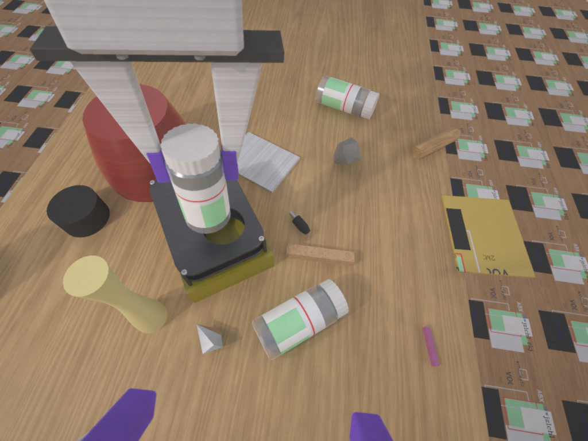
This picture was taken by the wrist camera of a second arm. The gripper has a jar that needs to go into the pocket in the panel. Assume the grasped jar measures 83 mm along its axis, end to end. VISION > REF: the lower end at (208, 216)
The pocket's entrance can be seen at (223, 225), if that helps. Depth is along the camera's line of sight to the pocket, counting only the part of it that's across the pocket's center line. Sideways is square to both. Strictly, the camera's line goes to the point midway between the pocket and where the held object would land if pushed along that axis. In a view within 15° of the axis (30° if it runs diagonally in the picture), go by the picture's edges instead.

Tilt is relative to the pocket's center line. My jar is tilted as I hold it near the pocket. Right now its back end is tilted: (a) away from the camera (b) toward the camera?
a

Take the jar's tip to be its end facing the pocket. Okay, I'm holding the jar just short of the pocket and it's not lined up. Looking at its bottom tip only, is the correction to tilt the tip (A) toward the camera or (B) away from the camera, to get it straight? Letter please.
B

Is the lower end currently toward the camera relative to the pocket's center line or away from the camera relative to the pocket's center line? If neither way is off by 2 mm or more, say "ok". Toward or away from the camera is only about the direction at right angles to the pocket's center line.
ok

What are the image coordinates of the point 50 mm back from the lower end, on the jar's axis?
(198, 176)

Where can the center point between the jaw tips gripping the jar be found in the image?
(199, 176)

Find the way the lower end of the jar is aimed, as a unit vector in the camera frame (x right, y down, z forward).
[-0.06, 0.57, 0.82]

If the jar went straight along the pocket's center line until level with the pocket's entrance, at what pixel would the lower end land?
(213, 229)
